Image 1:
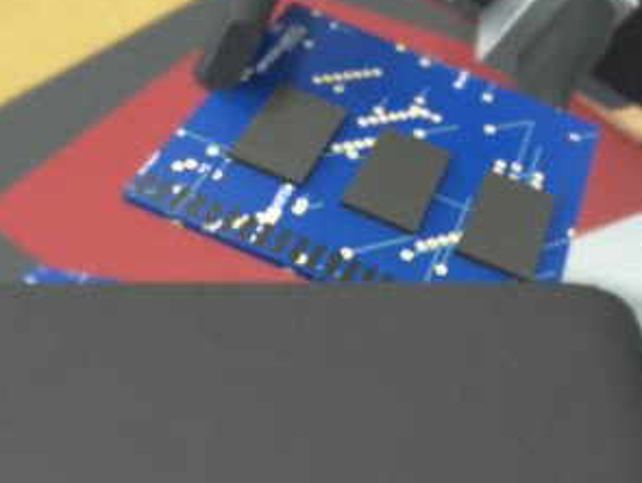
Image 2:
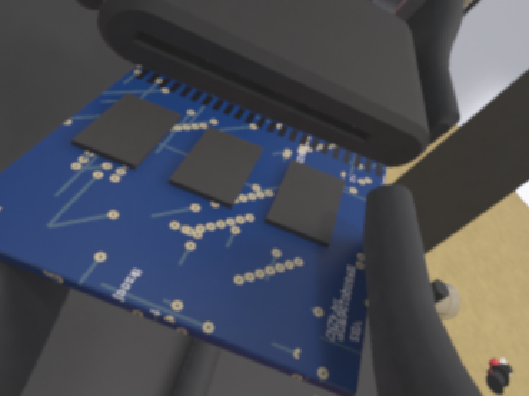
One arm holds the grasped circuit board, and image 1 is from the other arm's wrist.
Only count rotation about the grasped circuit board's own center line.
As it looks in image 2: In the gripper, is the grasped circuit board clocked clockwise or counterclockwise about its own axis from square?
Clockwise
